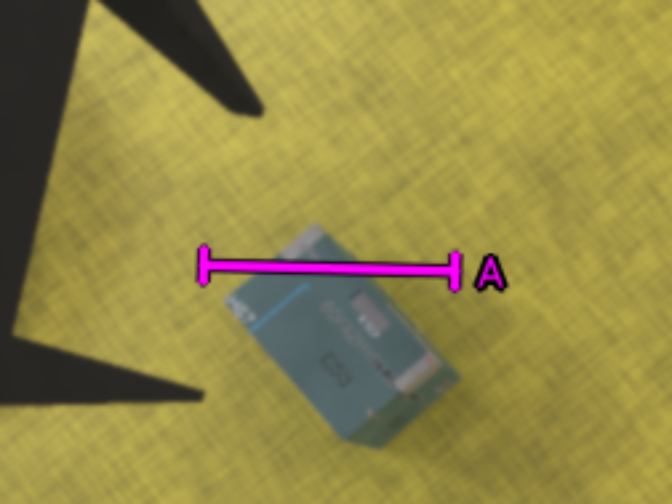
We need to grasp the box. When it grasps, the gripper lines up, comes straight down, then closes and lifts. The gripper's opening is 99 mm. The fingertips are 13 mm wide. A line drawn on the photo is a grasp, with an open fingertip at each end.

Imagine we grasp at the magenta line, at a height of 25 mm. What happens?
It slips out as the fingers close.
